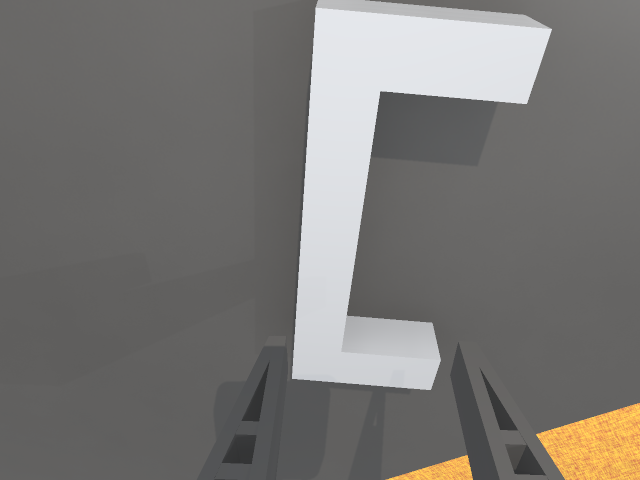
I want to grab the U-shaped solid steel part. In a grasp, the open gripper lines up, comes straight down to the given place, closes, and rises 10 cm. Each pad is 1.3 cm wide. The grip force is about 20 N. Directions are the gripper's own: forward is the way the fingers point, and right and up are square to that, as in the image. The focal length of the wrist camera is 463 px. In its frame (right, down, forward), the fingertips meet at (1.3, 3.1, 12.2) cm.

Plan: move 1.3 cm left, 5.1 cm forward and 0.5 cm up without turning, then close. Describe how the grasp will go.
It's held firmly, and lifts cleanly.

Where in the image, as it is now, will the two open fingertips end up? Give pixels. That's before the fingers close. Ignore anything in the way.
(264, 231) and (389, 234)
